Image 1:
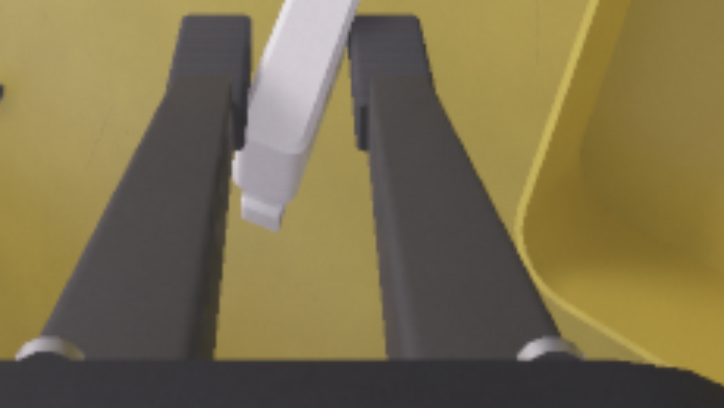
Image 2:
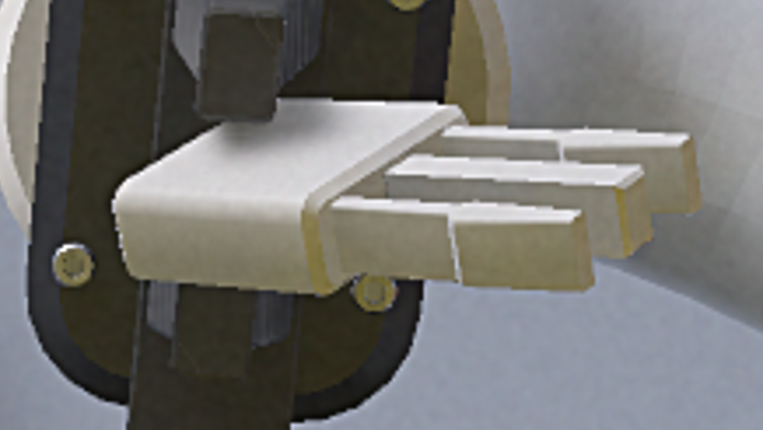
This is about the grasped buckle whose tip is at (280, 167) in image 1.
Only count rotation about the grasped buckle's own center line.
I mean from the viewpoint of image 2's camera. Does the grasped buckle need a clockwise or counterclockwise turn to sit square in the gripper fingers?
Clockwise

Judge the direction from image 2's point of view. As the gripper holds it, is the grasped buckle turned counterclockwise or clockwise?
Counterclockwise

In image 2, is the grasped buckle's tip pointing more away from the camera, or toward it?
Toward

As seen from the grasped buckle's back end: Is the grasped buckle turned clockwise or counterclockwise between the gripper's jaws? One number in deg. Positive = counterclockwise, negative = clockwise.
-20

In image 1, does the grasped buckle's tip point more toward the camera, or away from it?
Away
